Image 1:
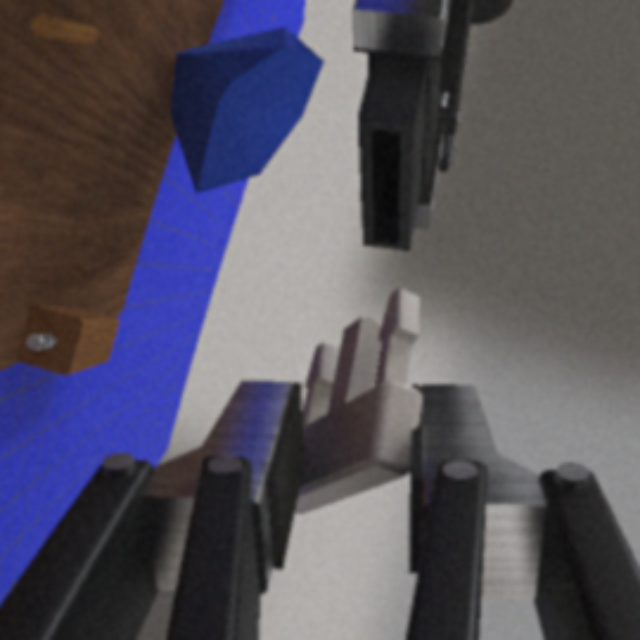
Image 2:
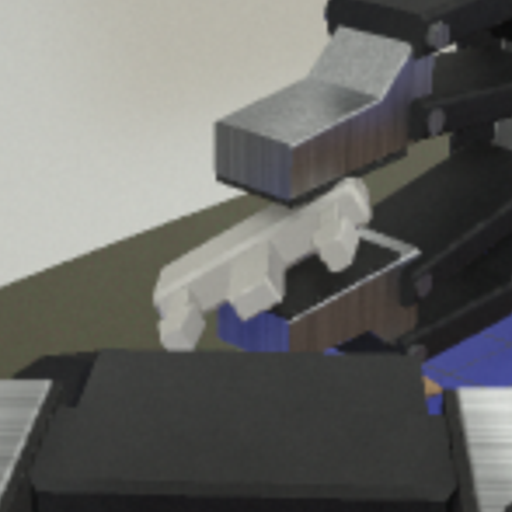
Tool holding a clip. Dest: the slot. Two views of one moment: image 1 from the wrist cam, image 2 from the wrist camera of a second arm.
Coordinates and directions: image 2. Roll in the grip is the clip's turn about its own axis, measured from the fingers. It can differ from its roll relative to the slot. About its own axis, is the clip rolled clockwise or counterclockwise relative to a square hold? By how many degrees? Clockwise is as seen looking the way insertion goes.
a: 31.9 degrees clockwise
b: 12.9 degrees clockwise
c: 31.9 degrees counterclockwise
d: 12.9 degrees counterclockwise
a

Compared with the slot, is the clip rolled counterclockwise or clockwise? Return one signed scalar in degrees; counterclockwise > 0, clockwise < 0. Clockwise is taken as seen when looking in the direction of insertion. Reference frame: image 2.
-31.6

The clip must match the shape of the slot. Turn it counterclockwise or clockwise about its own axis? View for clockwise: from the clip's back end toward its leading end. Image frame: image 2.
Counterclockwise

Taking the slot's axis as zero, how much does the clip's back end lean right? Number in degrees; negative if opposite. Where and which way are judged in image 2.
-0.9
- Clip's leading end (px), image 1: x=363, y=324
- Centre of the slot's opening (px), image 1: x=386, y=191
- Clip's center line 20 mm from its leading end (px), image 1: x=345, y=428
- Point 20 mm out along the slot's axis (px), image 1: x=369, y=277
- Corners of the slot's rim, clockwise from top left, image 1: x=370, y=129, x=400, y=132, x=398, y=244, x=373, y=241
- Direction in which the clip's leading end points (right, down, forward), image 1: [0.13, -0.91, 0.40]
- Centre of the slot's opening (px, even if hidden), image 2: x=259, y=386
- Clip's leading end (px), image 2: x=254, y=301
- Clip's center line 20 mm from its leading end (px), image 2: x=260, y=255
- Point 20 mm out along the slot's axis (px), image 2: x=267, y=325
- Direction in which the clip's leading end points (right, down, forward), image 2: [0.02, 0.47, -0.88]
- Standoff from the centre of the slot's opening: 28.4 mm
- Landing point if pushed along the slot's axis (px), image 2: x=241, y=384
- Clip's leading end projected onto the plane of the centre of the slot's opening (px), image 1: x=387, y=199
